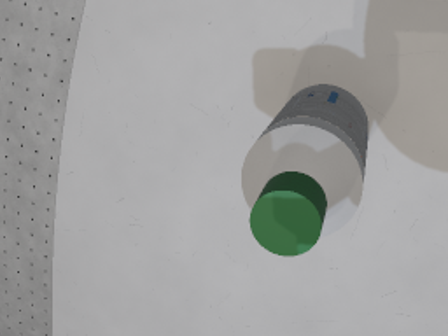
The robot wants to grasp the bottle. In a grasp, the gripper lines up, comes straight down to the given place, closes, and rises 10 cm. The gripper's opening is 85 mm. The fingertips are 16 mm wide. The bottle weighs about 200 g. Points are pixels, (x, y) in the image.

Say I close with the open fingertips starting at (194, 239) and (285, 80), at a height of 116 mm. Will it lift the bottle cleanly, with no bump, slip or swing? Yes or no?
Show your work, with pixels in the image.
Way in: clear.
Between the pads: nothing. They close 7 mm to the side of it.
Answer: No
